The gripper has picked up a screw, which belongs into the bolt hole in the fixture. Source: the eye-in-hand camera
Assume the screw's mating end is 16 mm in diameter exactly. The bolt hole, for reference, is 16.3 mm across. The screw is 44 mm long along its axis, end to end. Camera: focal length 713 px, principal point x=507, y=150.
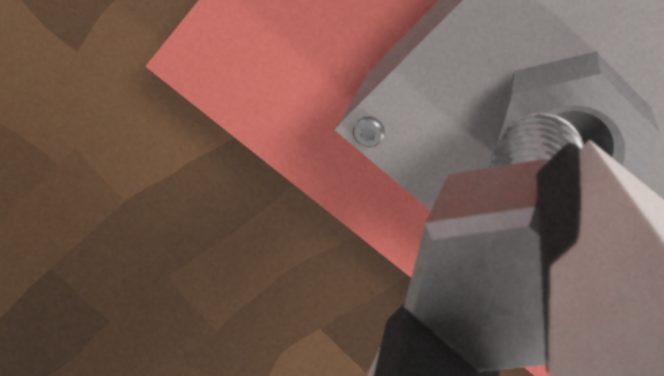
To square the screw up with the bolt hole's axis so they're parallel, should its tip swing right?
No

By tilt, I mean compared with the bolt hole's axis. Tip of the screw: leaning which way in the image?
Right

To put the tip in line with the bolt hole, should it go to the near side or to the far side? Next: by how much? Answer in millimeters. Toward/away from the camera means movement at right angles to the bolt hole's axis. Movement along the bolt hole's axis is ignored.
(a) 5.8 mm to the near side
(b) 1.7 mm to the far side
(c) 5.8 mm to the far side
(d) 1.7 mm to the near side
c

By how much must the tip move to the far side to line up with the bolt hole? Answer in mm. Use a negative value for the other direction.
5.8
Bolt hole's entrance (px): x=573, y=152
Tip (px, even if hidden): x=542, y=149
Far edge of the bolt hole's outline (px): x=575, y=188
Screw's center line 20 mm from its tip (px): x=527, y=206
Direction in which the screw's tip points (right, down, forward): [0.16, -0.45, 0.88]
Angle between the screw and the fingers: 9°

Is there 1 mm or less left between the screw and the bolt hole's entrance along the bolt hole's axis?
No
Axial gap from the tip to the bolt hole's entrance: 9.5 mm
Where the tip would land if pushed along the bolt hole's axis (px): x=542, y=127
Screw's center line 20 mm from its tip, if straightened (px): x=542, y=205
